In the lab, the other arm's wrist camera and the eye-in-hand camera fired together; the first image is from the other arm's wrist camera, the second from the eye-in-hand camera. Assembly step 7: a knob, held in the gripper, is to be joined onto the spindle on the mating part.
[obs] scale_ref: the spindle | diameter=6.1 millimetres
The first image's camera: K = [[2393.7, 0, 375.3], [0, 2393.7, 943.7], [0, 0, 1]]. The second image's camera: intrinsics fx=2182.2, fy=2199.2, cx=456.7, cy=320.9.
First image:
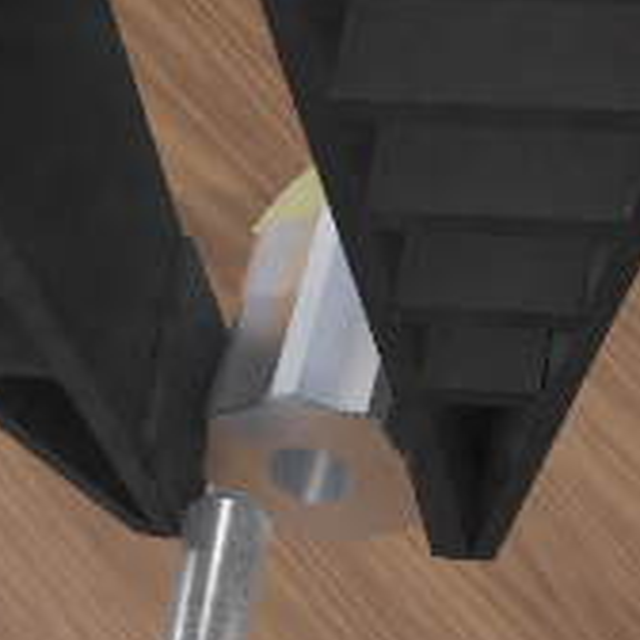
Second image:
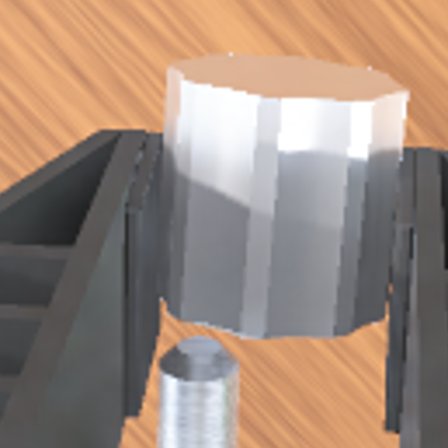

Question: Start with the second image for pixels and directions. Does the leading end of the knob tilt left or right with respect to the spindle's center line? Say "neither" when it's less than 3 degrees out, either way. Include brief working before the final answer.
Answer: Leading end at [270, 306]
10 mm back along its center line: [280, 174]
If it were straight, that would be at [275, 181]
The difference has a component of 5.8 px right
At about 13.81 px/mm, that's 5.8 / 13.81 = 0.4 mm
Its tail end leans asin(0.4 / 10) = 2° that way, so its leading end points left
Answer: neither
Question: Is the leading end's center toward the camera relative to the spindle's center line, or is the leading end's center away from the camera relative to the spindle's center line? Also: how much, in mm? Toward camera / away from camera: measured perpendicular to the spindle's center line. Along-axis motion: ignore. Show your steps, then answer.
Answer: The second image: leading end at [270, 306], spindle at [199, 346]
The first image: leading end at [311, 475], spindle at [231, 500]
Let g be the gap along the axis, d the offset away from the second image's camera, and s the offset to the right in the second image
s ≈ 5.2 mm
In the second image it looks 3.0 mm out along the axis: 0.89 g + 0.45 d - 0.01 s = 3.0
In the first image it looks 2.8 mm out along the axis: 0.9 g - 0.42 d + 0.1 s = 2.8
Solving: g = 3.0 mm, d = 0.9 mm
Answer: Away, 0.9 mm
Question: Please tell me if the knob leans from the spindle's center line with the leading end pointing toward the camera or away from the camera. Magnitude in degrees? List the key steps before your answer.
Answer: Leading end at [270, 306]
10 mm back along its center line: [280, 174]
If it were straight, that would be at [275, 181]
The difference has a component of 8.4 px away from the camera
At about 5.27 px/mm, that's 8.4 / 5.27 = 1.6 mm
Its tail end leans asin(1.6 / 10) = 9° that way, so its leading end points toward the camera
Answer: Toward, 9 degrees
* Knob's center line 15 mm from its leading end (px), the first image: [355, 312]
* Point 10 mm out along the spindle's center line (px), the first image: [255, 375]
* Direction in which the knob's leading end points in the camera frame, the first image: [-0.20, 0.89, -0.42]
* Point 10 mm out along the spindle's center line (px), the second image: [202, 221]
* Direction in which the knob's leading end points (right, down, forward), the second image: [-0.10, 0.95, 0.28]
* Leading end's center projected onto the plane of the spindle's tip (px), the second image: [268, 343]
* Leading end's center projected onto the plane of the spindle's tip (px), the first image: [304, 513]
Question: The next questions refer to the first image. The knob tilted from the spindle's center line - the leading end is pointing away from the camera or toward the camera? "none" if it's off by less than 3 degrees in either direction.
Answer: Toward
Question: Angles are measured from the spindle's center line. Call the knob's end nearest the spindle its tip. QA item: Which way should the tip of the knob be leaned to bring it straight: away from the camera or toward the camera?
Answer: The tip should be leaned 8° away from the camera.
